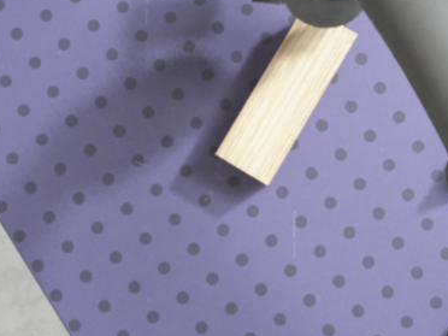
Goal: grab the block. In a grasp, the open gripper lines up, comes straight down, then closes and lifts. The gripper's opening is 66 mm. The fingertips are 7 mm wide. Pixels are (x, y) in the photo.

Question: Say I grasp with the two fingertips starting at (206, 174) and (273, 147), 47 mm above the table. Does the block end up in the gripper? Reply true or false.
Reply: false
